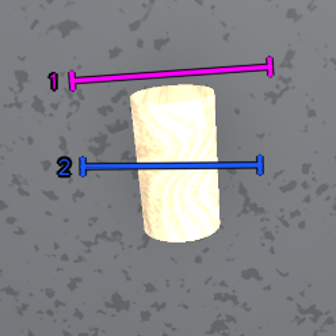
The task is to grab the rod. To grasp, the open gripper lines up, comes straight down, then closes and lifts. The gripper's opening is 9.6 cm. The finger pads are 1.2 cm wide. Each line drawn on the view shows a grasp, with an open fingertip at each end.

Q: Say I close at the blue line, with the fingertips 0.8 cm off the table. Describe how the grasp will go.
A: It's held firmly, and lifts cleanly.
